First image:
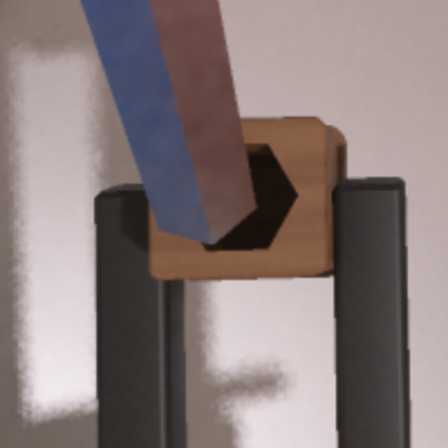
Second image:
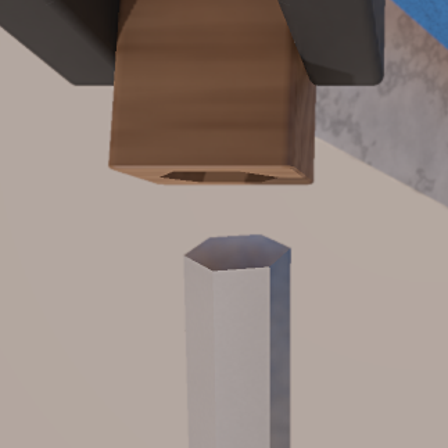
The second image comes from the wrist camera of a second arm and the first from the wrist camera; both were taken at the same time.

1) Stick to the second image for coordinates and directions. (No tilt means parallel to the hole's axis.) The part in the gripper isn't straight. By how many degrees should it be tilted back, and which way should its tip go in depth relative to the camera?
23°, tip away from the camera
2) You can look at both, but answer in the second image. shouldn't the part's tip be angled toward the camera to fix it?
no
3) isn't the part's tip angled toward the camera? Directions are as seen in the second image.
yes
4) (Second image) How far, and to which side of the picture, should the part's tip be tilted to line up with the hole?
3° to the right
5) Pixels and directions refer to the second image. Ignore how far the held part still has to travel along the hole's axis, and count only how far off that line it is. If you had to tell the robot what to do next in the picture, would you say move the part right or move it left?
I'd say move it left.
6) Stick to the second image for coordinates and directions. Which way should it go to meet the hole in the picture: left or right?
Left
